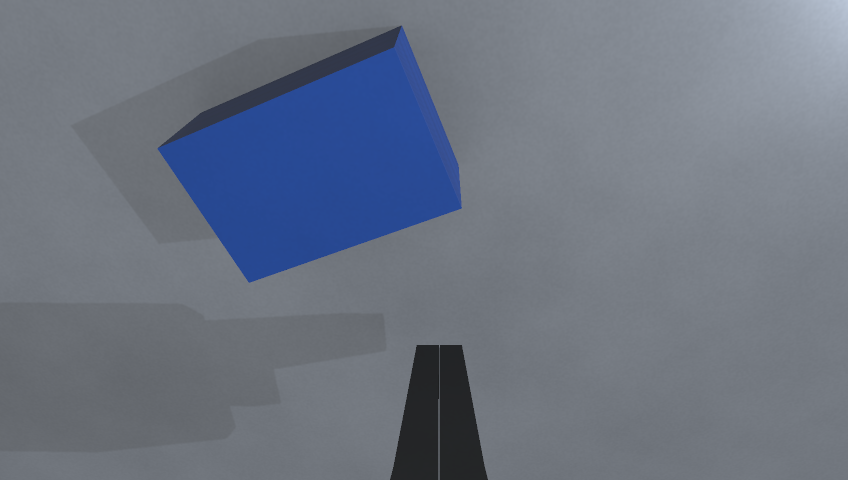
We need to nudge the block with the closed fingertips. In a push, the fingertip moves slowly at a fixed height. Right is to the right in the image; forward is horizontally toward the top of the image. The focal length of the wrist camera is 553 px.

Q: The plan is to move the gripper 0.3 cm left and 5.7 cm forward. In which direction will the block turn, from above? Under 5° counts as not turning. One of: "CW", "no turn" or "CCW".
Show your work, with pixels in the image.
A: The push goes from (439, 361) to (429, 114).
In the image, it goes mostly up.
The center of mass is at (323, 157). Projected to the push's height, it's at (320, 164).
The push's line passes right of the center of mass.
Pushing up, right of the center of mass, turns it counterclockwise.
Answer: CCW
